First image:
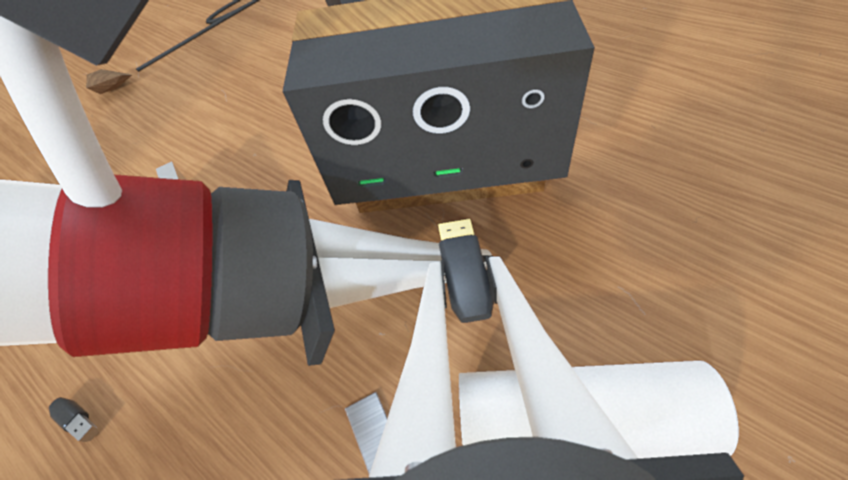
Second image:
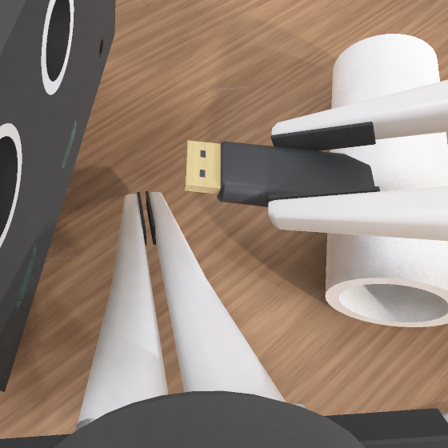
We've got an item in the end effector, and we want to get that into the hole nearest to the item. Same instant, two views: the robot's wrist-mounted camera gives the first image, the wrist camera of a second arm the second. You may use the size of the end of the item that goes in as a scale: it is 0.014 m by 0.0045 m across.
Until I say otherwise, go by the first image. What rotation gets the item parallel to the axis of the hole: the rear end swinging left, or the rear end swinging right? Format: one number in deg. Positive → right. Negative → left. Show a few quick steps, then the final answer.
Tip at (454,224)
30 mm back along its center line: (467,282)
If it were straight, that would be at (460,283)
The difference has a component of 6.8 px right
At about 2.47 px/mm, that's 6.8 / 2.47 = 2.8 mm
Its rear end leans asin(2.8 / 30) = 5° that way, so its tip points left
Final answer: -5

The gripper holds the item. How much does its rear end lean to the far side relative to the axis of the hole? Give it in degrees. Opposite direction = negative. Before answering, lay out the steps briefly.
If it were straight, the item would be seen about 54° from end-on
It's seen about 54° from end-on
Its rear end leans 54 - 54 = 0°
Final answer: 0
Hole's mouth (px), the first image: (448,173)
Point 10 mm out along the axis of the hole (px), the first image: (450,188)
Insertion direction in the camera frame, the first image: [-0.05, -0.82, 0.57]
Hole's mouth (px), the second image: (69,145)
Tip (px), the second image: (184,166)
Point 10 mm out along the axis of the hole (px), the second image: (106,152)
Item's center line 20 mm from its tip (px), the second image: (263,175)
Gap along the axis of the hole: 30.8 mm
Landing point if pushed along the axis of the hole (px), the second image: (69,145)
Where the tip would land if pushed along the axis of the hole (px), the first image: (448,173)

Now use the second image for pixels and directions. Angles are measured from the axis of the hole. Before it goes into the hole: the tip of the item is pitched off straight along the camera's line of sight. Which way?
Toward the lens

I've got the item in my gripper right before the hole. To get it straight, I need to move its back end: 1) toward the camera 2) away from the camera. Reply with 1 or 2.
1

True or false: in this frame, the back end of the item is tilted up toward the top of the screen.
True

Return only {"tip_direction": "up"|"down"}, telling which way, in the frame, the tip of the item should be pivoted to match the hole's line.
{"tip_direction": "up"}
